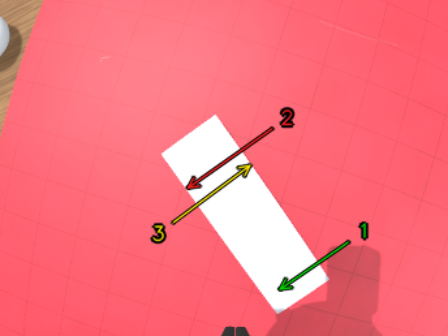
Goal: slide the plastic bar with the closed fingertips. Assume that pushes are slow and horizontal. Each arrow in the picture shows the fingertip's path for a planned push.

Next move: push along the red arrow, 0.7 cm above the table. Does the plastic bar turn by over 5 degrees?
Yes.
